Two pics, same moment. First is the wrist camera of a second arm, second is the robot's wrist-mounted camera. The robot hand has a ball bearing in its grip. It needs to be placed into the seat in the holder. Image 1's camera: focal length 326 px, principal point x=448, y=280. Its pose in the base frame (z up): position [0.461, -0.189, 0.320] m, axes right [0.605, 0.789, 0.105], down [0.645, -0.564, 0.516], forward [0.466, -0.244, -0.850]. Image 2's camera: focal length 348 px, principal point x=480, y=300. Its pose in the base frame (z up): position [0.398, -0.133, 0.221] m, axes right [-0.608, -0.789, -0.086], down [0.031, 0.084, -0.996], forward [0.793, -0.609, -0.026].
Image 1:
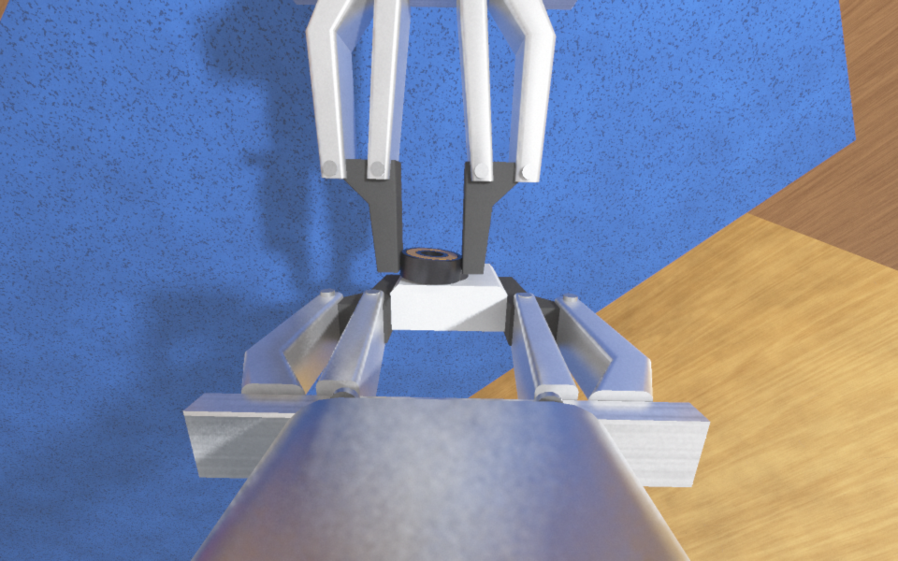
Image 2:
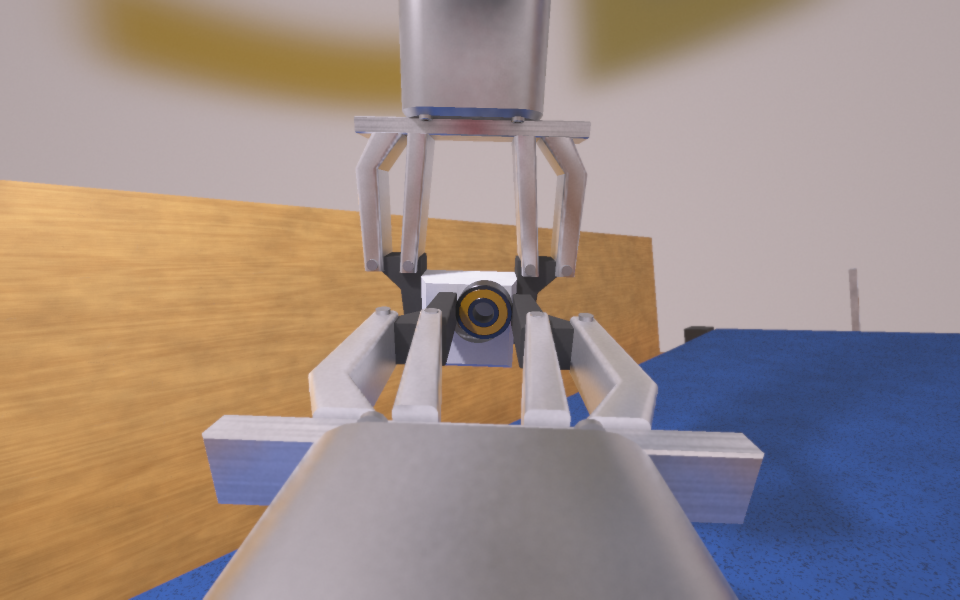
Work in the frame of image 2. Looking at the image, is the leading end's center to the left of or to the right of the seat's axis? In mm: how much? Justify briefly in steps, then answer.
Leading end at x=485, y=306, seat at x=477, y=318
Gap along the axis ≈ 1.1 mm
Pushed straight in, it lands at x=485, y=305
Its miss has a component of 6.9 px to the right
Scale that way ≈ 2.35 px/mm
Offset = 6.9 / 2.35 = 2.9 mm
Final answer: right, 2.9 mm

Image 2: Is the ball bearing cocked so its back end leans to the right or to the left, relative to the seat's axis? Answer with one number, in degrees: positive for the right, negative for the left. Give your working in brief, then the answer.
Leading end at x=485, y=306
10 mm back along its center line: x=482, y=314
If it were straight, that would be at x=485, y=314
The difference has a component of 2.1 px to the left
At about 2.55 px/mm, that's 2.1 / 2.55 = 0.8 mm
Its back end leans asin(0.8 / 10) = 5° that way, so its leading end points to the right
Final answer: -5

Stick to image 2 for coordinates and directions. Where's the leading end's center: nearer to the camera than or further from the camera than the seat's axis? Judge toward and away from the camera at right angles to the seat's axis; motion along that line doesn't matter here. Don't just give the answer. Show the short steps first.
Image 2: leading end at x=485, y=306, seat at x=477, y=318
Image 1: leading end at x=430, y=275, seat at x=438, y=274
Let g be the gap along the axis, d the offset away from image 2's camera, and s the offset to the right in image 2
s ≈ 3.0 mm
In image 2 it looks -5.1 mm out along the axis: 0.34 g + 0.94 d - 0.03 s = -5.1
In image 1 it looks -0.4 mm out along the axis: 0.97 g + 0.26 d + 0.01 s = -0.4
Solving: g = 1.1 mm, d = -5.7 mm
Final answer: nearer

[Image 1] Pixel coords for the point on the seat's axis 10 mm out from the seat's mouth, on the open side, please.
x=439, y=249

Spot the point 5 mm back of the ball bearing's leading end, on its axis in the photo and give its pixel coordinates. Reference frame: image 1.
x=431, y=262

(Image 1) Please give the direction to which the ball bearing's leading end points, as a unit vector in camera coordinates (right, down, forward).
[-0.10, 0.96, 0.27]

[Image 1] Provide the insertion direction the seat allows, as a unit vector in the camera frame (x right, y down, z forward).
[-0.02, 0.96, 0.27]

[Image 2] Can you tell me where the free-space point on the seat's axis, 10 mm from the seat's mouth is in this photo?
x=476, y=326

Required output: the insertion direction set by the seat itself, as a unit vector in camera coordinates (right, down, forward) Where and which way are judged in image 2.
[0.02, -0.29, 0.96]

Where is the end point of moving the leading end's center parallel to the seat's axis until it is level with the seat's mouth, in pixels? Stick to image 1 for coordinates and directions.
x=430, y=278
